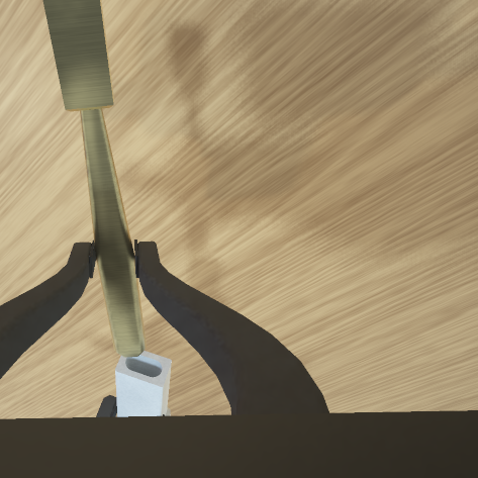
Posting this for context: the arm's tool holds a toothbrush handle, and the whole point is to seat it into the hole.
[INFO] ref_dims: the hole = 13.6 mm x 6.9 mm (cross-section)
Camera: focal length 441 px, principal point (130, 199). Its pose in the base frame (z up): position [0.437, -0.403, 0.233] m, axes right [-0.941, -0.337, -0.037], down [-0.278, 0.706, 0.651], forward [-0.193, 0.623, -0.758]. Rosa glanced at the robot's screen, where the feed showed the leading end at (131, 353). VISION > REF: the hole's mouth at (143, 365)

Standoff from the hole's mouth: 4.5 mm
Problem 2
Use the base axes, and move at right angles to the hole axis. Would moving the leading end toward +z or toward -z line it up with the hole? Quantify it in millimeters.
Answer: +z, 1.7 mm
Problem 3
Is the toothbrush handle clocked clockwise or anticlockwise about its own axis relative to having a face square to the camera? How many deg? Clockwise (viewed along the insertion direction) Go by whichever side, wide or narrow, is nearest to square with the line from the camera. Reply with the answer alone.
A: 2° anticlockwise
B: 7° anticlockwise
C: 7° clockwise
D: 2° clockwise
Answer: C
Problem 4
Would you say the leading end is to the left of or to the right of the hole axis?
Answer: Left
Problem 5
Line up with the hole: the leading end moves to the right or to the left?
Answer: Right
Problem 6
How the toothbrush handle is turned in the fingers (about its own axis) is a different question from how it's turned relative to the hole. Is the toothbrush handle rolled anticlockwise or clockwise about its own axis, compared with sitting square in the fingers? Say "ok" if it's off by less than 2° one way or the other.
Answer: ok
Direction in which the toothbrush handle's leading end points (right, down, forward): [0.10, 0.80, 0.59]
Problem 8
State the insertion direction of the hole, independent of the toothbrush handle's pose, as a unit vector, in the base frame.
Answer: [-0.34, 0.94, 0.04]
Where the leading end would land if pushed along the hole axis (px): (131, 360)
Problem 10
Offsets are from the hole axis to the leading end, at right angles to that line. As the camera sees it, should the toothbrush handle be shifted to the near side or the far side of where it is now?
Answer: the near side
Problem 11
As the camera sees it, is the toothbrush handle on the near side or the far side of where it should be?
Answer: the far side
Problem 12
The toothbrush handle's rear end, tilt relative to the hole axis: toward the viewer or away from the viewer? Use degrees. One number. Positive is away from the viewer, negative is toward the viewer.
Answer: 2
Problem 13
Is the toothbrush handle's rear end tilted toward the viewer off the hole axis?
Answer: No
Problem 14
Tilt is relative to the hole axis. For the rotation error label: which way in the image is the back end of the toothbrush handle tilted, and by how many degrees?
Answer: Left, 5°
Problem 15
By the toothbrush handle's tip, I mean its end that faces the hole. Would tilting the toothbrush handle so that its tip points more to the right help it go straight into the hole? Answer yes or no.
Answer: no
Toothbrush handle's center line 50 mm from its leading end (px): (114, 251)
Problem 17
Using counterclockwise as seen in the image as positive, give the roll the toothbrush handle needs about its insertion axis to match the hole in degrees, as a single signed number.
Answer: -22
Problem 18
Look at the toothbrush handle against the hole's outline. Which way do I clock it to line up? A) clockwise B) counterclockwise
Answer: A
